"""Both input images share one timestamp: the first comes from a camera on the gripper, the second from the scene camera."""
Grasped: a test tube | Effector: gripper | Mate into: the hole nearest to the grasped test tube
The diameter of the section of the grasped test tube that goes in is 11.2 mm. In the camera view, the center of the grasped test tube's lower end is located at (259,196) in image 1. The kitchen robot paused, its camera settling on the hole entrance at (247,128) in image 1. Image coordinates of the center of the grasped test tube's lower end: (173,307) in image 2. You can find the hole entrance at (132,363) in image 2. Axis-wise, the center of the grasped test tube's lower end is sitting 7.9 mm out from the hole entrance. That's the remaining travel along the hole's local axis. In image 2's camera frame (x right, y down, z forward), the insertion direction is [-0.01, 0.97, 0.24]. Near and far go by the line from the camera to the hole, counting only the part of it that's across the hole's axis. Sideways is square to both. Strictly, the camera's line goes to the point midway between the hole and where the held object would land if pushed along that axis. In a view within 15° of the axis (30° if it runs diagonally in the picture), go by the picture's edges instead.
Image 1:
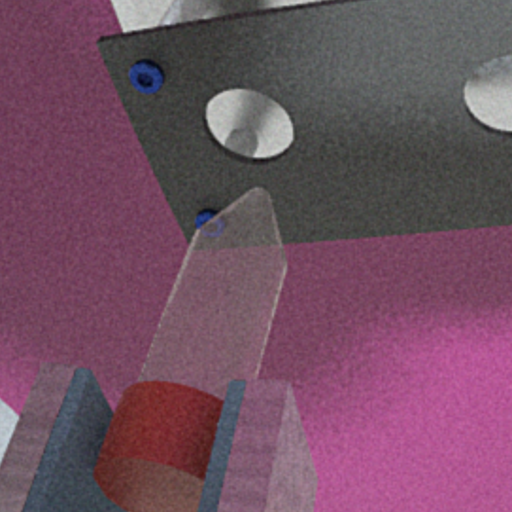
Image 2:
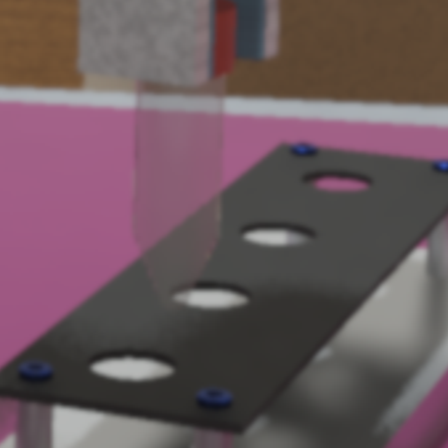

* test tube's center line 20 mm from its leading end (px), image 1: (216,324)
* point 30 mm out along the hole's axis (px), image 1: (179,309)
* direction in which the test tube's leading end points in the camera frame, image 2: [-0.01, 0.97, 0.25]
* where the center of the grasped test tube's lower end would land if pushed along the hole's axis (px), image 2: (171,364)
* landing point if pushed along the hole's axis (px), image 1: (273,156)
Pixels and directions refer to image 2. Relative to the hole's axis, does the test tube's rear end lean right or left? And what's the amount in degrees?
0 deg
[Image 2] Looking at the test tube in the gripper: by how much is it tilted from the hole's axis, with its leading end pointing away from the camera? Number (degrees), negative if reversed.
1
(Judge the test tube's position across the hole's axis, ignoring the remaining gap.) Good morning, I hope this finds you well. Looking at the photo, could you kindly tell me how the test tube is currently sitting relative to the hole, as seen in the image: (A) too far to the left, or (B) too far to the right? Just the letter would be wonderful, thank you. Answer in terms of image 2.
B
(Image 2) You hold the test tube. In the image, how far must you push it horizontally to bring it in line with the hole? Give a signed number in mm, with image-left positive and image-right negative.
+5 mm
